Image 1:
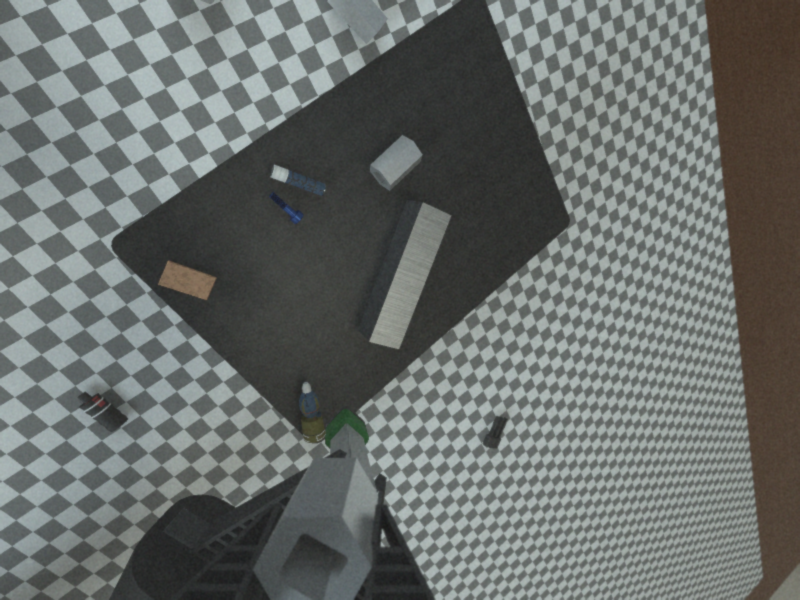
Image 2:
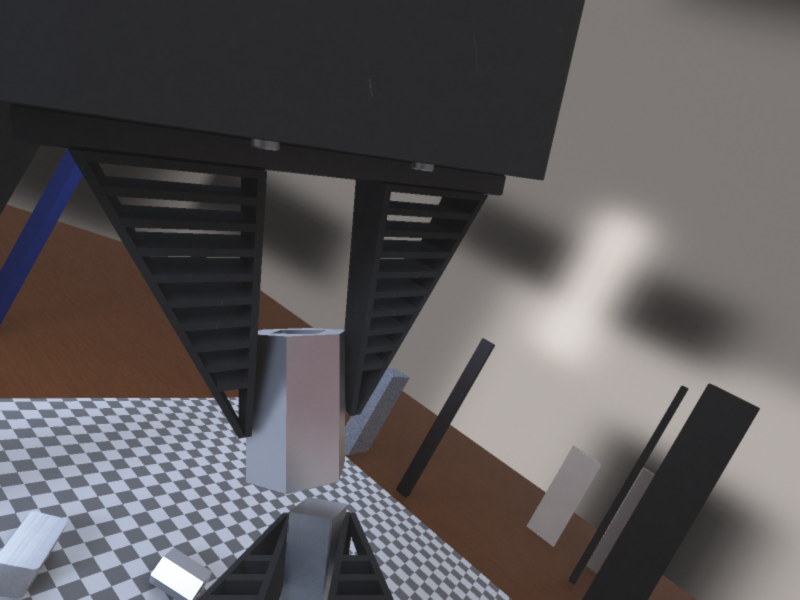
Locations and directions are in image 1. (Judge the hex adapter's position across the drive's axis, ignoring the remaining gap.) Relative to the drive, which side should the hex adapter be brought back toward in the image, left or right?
Right
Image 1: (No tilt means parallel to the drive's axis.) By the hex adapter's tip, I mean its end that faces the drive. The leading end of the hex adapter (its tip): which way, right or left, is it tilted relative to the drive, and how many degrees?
Right, 8.0°
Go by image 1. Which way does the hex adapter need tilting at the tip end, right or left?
Left
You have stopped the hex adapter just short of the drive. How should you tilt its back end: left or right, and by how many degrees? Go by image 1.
Right, 8.0°
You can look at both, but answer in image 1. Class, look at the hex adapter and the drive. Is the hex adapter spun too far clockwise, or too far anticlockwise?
anticlockwise
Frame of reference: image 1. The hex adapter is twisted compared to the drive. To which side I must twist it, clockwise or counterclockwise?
Clockwise
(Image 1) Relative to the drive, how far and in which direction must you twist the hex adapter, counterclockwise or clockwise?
Twist it 13.3° clockwise.
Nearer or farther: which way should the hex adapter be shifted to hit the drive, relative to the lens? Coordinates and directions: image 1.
Farther
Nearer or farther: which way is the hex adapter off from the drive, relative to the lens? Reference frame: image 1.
Nearer
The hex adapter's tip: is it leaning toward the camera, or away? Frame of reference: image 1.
toward
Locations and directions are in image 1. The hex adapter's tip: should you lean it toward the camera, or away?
away
